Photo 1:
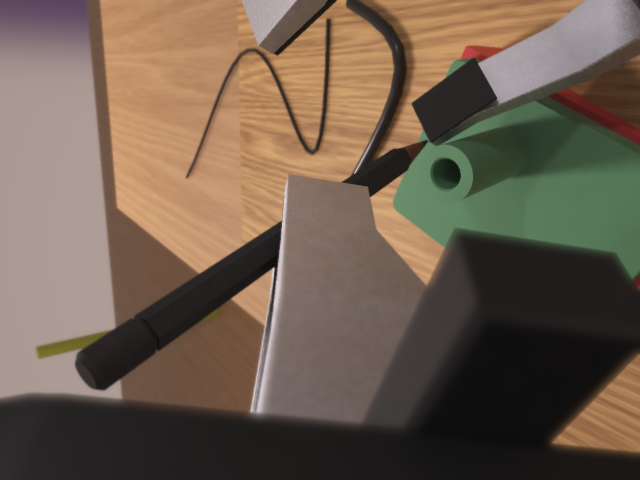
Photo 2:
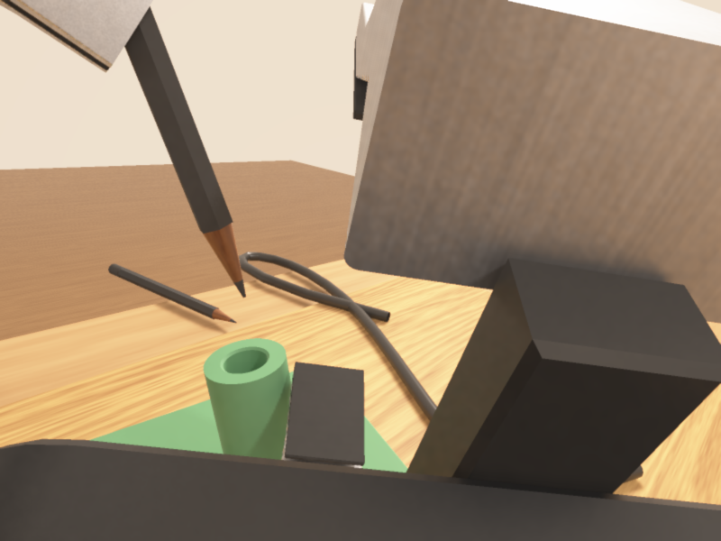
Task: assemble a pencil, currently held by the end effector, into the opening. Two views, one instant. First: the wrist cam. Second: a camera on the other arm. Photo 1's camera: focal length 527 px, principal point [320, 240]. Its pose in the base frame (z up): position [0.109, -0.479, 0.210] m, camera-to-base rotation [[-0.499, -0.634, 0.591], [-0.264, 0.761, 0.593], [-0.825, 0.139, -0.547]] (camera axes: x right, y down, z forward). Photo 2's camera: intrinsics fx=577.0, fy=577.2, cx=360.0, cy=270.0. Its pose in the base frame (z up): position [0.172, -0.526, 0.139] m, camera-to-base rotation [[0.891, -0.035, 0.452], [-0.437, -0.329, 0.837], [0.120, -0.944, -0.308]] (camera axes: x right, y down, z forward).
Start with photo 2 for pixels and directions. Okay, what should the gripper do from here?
Swing the pencil's tail end 9.8° to the right and 3.7° toward the viewer, pivoting on its leading end. Move the pencil 3 mm to the left and 18 mm away from the viewer. Then slide it straight in.
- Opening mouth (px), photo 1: [445, 174]
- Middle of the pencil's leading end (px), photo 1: [427, 141]
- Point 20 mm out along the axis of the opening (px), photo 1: [413, 186]
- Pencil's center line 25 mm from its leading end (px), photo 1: [384, 170]
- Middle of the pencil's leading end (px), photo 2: [244, 297]
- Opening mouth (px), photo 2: [245, 359]
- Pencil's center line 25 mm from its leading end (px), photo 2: [199, 183]
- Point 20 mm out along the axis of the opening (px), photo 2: [230, 289]
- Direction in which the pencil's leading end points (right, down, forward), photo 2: [0.27, 0.89, 0.38]
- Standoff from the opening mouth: 26 mm
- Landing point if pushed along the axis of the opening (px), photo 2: [264, 398]
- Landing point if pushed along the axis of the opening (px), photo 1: [469, 128]

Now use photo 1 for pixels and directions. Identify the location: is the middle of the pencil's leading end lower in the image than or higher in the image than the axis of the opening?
Higher

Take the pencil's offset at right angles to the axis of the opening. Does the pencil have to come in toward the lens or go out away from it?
out
